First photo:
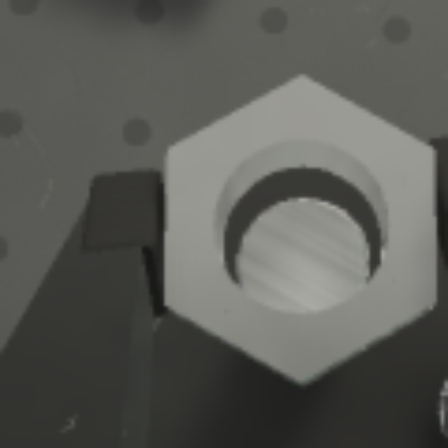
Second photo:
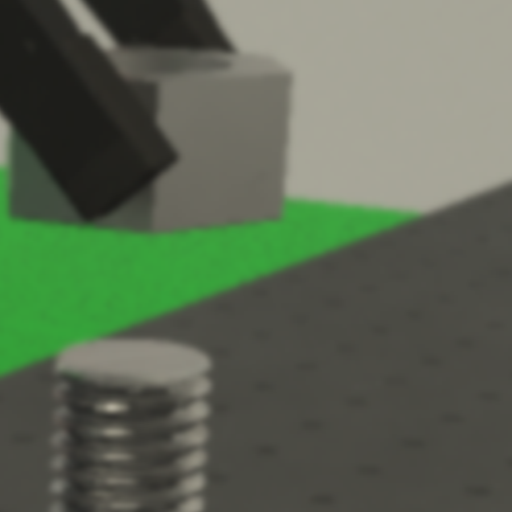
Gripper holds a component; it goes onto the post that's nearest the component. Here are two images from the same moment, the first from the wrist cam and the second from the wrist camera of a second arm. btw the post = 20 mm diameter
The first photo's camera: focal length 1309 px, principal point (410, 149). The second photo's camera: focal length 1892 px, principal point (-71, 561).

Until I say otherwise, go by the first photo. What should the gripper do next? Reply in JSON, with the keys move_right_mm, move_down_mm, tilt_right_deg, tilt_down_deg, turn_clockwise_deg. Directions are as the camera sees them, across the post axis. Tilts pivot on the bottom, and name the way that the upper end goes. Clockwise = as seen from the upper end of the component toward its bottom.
{"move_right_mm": -0.2, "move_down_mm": 0.1, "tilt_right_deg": 0, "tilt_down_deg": 0, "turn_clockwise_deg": 0}
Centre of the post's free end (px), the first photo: (303, 262)
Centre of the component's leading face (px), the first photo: (302, 244)
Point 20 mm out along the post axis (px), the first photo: (300, 244)
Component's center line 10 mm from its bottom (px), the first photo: (302, 233)
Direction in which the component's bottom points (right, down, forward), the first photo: [-0.07, 0.21, 0.98]
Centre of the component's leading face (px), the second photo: (139, 205)
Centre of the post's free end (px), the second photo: (132, 356)
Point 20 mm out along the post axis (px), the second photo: (139, 197)
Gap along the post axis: 19.1 mm
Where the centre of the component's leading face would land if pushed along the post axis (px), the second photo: (132, 357)
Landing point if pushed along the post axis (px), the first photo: (304, 262)
